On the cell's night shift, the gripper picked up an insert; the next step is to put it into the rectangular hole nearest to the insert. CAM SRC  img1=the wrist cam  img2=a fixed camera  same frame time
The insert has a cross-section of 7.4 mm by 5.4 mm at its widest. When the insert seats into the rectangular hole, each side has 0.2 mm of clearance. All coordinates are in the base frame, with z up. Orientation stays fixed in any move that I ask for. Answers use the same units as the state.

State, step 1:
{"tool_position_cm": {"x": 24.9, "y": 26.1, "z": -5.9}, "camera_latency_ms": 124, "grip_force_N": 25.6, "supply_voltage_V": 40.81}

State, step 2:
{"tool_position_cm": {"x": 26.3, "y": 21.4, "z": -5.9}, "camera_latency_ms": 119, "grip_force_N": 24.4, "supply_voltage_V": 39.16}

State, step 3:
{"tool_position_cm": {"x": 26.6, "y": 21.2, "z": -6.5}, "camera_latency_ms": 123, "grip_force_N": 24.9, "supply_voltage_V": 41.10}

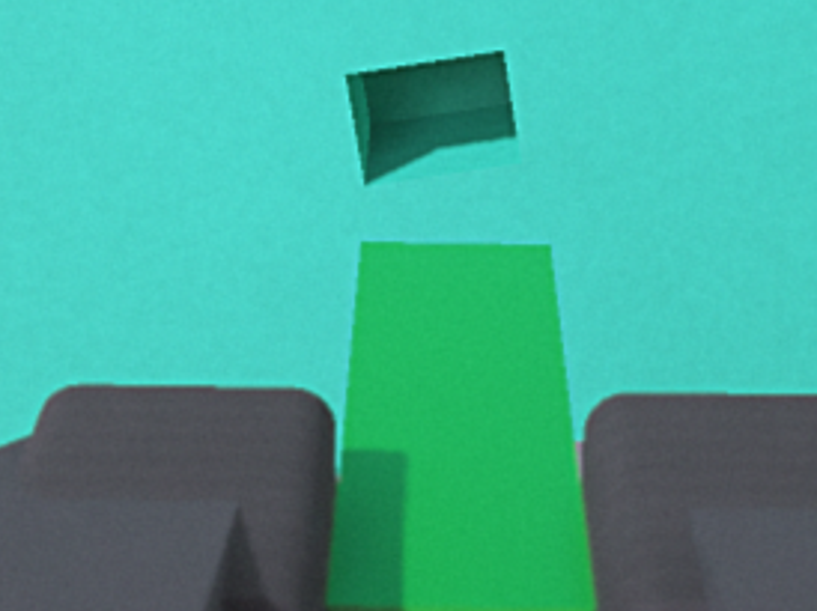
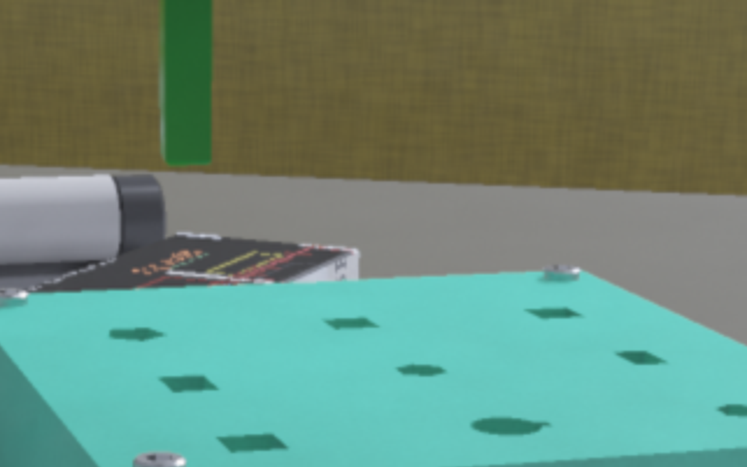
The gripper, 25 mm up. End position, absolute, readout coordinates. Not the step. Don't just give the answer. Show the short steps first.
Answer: Now at {"x": 26.6, "y": 21.2, "z": -6.5}
Move by {"x": 0.0, "y": 0.0, "z": 2.5}
x: 26.6 + 0.0 = 26.6
y: 21.2 + 0.0 = 21.2
z: -6.5 + 2.5 = -4.0
=> {"x": 26.6, "y": 21.2, "z": -4.0}
